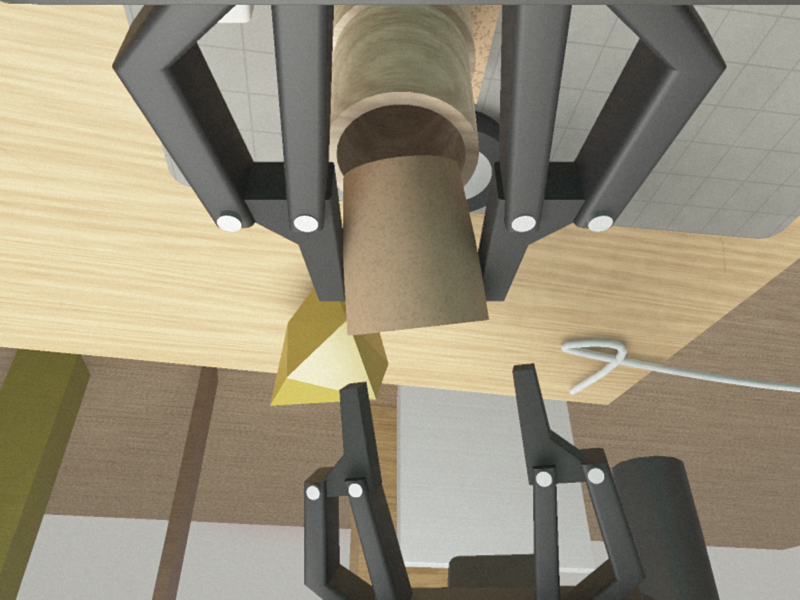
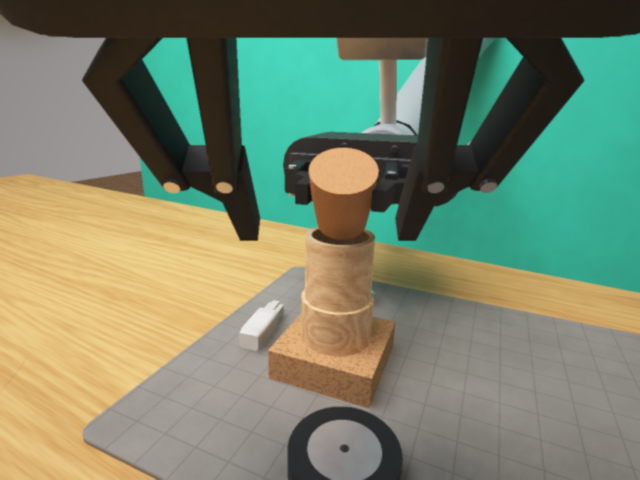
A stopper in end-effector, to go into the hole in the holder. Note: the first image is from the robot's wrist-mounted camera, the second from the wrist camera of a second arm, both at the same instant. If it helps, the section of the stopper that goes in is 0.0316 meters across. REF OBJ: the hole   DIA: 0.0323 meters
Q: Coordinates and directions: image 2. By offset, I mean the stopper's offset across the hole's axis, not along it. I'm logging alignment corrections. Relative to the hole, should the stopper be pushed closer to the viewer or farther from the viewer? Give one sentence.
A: It should be pushed closer to the viewer.
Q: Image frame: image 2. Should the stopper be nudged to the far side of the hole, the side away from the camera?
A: No
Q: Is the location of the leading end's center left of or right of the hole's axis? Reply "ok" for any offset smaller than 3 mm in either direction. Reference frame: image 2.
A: ok
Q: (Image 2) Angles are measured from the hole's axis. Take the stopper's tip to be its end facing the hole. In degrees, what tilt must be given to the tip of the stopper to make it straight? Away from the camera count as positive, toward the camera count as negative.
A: -32°
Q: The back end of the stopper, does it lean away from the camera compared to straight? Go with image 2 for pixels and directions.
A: No
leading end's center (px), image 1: (401, 173)
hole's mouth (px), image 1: (401, 158)
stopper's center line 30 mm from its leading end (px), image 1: (414, 298)
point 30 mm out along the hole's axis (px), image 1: (401, 252)
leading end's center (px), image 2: (341, 220)
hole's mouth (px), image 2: (340, 235)
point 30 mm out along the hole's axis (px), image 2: (342, 181)
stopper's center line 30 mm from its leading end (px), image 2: (343, 180)
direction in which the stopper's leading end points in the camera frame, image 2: [0.02, 0.63, 0.78]
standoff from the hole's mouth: 0.77 cm
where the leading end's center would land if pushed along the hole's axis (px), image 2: (341, 233)
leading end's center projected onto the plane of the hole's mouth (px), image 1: (400, 151)
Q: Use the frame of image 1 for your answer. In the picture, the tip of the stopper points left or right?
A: left
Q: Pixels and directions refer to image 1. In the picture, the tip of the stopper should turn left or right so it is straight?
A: right
